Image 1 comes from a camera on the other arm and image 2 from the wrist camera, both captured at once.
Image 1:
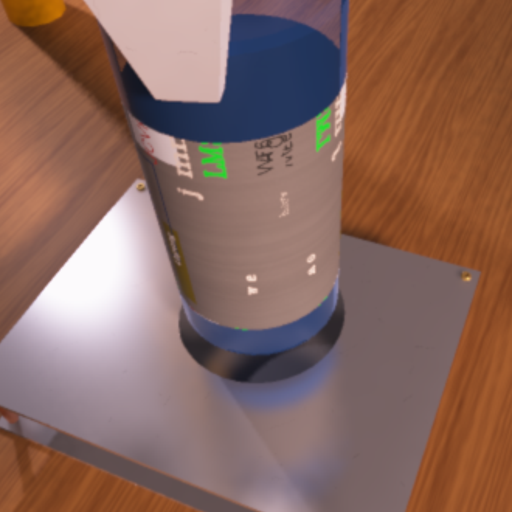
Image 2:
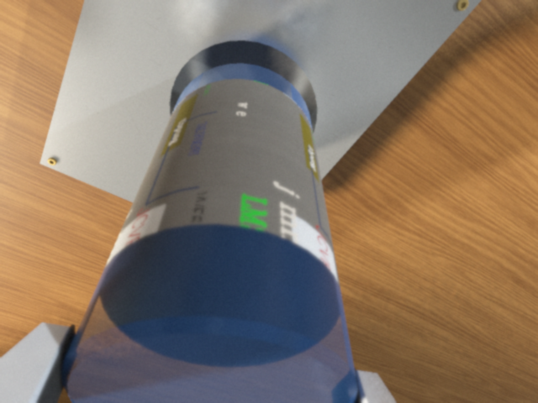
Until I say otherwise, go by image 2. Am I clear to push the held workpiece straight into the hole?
Yes. It's lined up and straight, so push it straight in.
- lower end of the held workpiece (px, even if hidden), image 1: [260, 293]
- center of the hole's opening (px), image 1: [261, 311]
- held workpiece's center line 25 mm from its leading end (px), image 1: [255, 251]
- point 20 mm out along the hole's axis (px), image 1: [257, 280]
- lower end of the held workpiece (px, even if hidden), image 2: [242, 130]
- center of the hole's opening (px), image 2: [243, 117]
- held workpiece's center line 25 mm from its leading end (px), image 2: [239, 159]
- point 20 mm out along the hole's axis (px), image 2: [241, 137]
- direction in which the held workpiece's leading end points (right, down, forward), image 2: [0.00, -0.65, 0.76]
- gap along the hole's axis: 11.5 mm
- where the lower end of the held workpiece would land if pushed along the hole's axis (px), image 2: [244, 118]
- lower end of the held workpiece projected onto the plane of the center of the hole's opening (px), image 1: [263, 310]
